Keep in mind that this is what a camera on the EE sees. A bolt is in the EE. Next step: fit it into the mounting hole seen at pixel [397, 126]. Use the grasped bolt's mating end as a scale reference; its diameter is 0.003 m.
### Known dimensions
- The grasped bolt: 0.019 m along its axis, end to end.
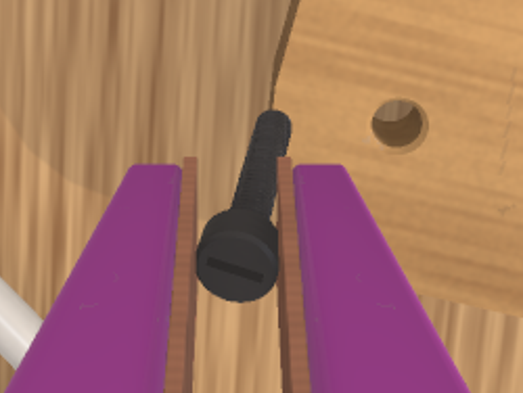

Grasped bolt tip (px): [274, 124]
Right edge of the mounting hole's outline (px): [422, 122]
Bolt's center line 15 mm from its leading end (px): [244, 234]
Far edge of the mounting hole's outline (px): [401, 149]
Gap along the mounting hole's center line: 5.6 mm
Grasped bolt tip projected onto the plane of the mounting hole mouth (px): [272, 95]
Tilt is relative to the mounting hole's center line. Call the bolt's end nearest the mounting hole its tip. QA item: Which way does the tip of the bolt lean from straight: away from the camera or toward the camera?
The tip leans 4° toward the camera.
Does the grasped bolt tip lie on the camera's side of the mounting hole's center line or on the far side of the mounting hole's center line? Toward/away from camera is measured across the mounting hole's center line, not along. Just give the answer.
Camera's side
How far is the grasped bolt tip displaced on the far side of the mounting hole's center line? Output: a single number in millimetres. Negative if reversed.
-4.6
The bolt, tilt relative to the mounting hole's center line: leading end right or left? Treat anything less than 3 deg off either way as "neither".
Right
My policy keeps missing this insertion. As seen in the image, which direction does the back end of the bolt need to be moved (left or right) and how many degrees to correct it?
Right, 10 degrees
